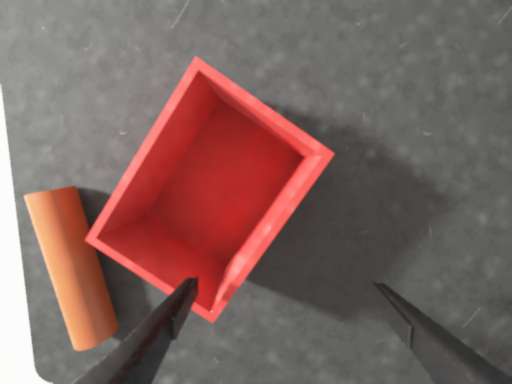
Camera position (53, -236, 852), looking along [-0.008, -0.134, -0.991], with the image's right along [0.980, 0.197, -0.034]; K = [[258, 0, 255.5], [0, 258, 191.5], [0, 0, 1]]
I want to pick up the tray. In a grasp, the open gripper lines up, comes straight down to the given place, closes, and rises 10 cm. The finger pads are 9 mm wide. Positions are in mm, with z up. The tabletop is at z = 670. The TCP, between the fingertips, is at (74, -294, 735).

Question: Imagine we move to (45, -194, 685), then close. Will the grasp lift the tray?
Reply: No.

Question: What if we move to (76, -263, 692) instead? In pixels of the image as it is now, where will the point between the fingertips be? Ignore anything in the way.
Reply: (292, 209)

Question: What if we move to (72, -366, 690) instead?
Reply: (253, 351)

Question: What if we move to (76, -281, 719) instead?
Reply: (289, 251)

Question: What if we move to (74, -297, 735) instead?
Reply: (282, 293)
